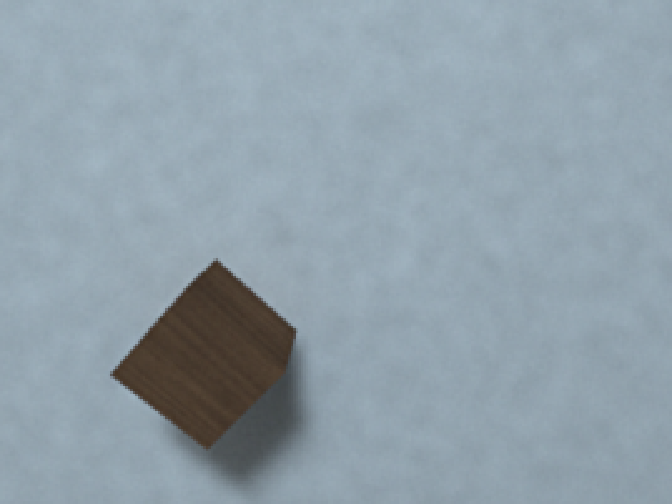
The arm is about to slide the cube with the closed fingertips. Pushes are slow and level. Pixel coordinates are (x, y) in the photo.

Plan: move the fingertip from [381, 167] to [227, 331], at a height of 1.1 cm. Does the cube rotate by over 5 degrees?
No.
